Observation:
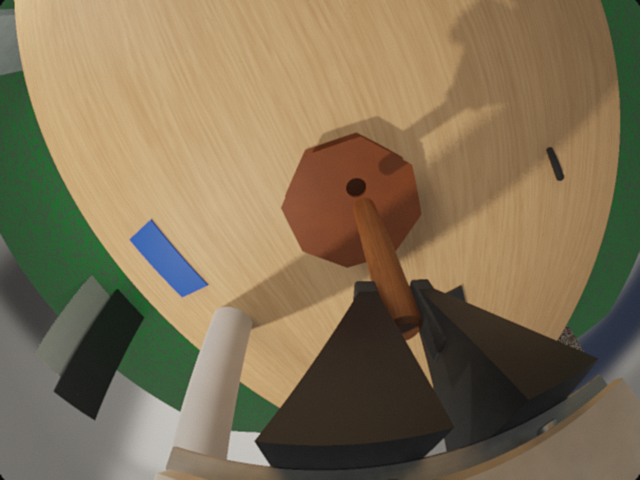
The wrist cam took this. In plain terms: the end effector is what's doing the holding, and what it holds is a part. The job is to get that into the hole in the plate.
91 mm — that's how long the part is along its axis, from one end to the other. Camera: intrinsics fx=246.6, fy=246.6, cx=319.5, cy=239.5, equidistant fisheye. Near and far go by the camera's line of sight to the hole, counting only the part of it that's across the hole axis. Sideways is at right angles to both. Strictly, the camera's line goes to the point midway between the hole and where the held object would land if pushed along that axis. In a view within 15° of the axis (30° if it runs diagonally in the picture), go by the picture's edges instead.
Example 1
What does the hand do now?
It's lined up and straight, so slide it straight in.
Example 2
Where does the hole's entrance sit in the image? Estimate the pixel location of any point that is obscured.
(356,187)
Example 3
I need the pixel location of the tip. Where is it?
(363,206)
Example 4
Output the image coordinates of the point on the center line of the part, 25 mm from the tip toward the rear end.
(370,227)
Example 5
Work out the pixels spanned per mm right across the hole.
1.4
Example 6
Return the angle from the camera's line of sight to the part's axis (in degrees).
27
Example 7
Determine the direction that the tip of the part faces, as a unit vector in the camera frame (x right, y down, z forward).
[0.00, -0.54, 0.84]
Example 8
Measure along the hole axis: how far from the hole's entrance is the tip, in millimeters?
32.3 mm
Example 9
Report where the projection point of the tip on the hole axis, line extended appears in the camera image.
(363,206)
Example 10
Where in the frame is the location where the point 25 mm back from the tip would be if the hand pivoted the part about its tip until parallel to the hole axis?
(371,227)
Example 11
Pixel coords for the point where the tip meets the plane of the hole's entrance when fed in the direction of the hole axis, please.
(356,188)
